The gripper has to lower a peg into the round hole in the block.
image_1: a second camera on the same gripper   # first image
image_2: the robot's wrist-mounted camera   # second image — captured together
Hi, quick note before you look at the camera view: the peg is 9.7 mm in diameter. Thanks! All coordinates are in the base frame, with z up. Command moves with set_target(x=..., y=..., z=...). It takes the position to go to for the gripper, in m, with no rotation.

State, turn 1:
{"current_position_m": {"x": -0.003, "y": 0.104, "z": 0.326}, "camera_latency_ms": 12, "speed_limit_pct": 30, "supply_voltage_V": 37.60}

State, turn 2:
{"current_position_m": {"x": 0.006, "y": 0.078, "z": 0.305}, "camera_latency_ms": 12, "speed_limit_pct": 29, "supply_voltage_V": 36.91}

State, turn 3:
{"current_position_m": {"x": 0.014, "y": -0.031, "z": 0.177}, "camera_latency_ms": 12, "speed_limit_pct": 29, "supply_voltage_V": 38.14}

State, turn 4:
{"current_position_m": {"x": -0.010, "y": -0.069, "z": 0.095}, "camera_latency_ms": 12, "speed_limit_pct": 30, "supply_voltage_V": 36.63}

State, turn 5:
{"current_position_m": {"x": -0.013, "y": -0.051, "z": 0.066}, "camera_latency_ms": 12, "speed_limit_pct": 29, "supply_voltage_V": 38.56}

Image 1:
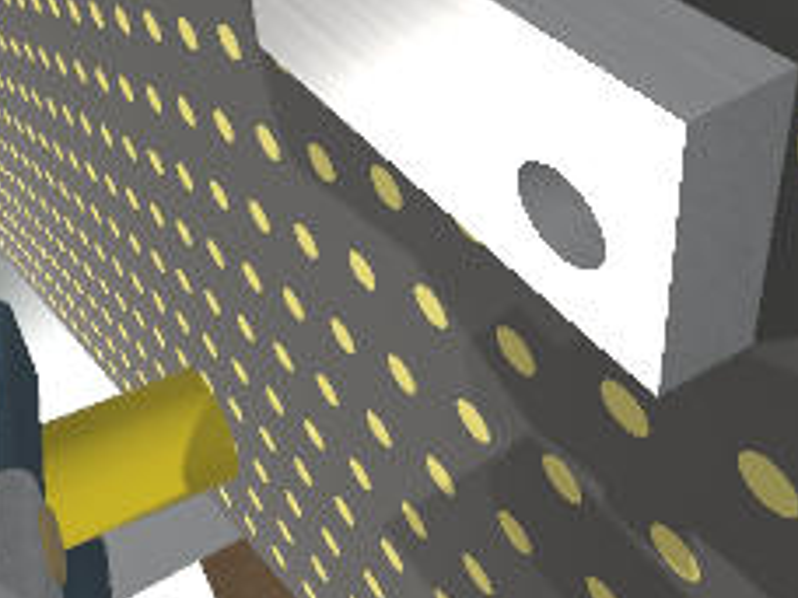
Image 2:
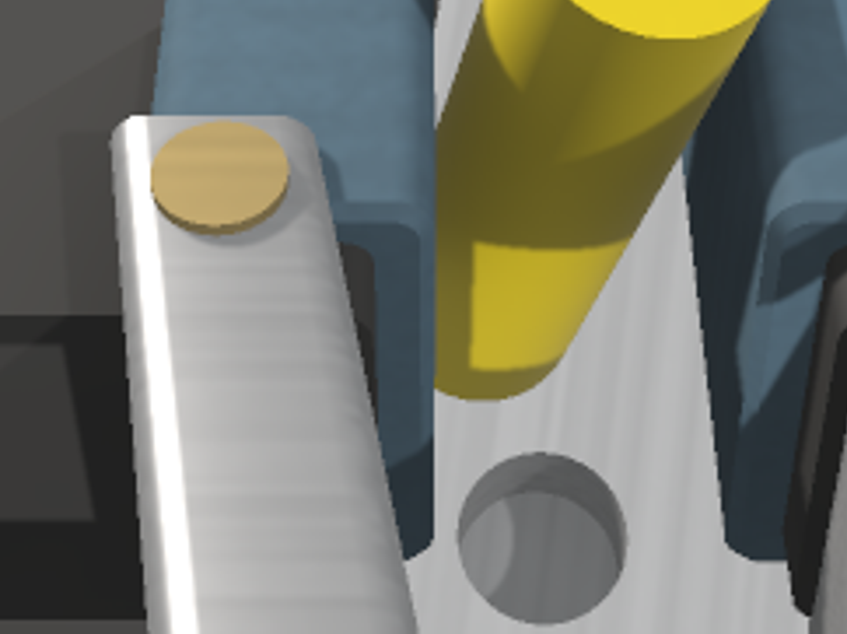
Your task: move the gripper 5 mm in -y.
set_target(x=-0.013, y=-0.056, z=0.066)
